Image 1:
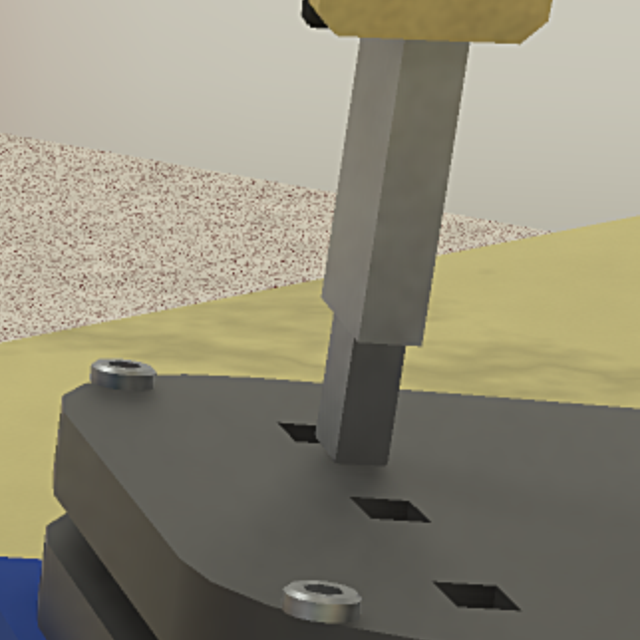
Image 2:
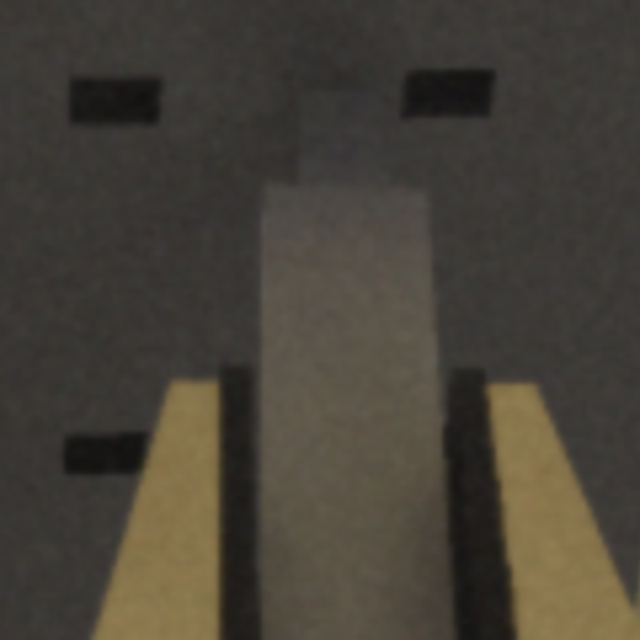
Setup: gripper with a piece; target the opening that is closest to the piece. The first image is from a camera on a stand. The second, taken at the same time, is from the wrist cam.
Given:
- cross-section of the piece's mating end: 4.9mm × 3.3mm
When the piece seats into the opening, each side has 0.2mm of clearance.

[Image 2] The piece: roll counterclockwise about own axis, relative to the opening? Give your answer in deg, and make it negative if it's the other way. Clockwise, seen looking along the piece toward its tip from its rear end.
2
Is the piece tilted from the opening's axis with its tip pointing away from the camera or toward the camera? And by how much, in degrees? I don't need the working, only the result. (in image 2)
Away, 2 degrees
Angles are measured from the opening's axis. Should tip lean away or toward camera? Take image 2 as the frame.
toward
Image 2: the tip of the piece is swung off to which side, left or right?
right
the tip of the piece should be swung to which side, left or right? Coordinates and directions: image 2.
left
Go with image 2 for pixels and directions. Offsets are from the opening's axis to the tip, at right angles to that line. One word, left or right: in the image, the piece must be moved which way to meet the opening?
right
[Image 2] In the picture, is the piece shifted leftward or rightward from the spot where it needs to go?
It's shifted leftward.
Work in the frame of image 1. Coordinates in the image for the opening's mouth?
(314, 434)
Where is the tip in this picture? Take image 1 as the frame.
(350, 452)
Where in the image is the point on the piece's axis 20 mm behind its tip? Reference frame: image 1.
(399, 138)
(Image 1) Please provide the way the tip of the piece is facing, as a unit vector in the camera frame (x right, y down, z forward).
[-0.18, 0.95, 0.27]
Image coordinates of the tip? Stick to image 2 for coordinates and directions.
(340, 110)
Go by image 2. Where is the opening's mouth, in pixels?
(448, 94)
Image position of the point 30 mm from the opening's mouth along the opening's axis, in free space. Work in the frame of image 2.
(538, 507)
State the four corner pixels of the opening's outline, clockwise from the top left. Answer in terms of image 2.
(405, 70), (496, 68), (490, 116), (400, 118)
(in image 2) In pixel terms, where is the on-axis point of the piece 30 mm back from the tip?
(352, 524)
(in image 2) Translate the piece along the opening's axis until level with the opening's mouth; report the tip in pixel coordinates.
(340, 106)
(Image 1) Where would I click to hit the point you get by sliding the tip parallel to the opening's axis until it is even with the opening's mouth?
(349, 458)
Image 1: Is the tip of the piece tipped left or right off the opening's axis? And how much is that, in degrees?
Left, 1 degree
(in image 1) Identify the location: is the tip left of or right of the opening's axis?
Right
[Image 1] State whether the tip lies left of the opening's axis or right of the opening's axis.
Right
